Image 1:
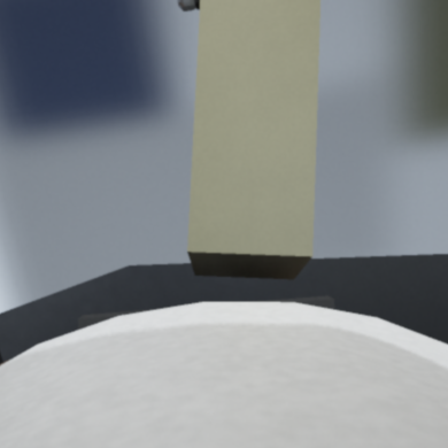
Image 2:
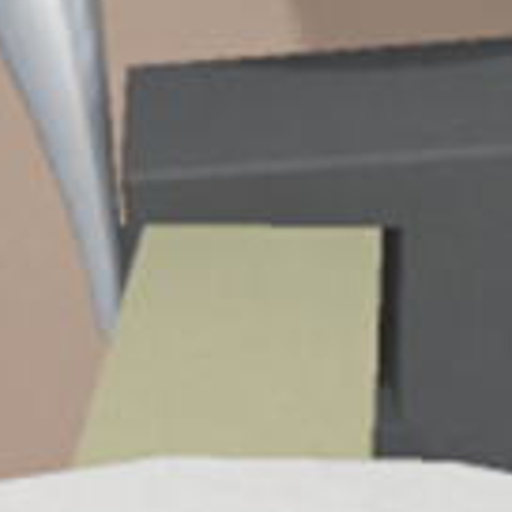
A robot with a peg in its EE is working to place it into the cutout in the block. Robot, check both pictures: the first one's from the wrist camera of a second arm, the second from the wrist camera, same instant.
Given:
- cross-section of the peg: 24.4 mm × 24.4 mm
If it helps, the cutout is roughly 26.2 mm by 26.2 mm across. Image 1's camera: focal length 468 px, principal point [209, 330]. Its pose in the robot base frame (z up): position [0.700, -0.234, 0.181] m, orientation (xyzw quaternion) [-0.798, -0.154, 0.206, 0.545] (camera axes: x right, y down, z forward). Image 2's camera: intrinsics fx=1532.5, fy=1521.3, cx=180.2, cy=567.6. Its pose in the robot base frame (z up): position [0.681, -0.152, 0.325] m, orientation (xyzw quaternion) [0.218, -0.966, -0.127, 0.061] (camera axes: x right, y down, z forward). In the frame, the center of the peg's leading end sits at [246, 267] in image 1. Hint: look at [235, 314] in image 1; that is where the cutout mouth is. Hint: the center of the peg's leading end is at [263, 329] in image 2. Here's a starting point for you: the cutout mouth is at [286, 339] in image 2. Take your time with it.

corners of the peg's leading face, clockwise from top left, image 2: [145, 225], [380, 228], [373, 425], [158, 419]
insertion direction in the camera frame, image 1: [0.08, 0.99, -0.07]
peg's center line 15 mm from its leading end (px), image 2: [251, 405]
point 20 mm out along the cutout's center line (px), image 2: [297, 436]
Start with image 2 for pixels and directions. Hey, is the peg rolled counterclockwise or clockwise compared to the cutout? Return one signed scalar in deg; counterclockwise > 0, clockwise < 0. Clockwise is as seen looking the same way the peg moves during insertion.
-2
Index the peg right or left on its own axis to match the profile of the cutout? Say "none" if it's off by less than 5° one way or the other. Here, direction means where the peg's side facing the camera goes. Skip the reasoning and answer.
none
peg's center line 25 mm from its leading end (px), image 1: [251, 157]
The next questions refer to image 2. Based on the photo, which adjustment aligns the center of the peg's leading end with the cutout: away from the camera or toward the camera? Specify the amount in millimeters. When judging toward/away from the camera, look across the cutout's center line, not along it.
7.3 mm away
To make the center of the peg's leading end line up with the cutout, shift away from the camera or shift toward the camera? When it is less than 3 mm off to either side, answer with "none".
away
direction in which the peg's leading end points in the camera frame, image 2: [0.12, -0.63, 0.76]
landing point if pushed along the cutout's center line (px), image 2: [259, 286]
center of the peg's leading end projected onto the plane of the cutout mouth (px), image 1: [250, 309]
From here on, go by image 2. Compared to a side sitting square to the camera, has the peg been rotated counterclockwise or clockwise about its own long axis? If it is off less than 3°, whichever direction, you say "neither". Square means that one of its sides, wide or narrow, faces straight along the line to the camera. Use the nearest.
counterclockwise
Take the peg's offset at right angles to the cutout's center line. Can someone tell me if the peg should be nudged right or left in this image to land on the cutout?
It should be nudged right.
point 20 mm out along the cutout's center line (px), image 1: [228, 230]
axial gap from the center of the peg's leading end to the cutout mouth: 9.5 mm
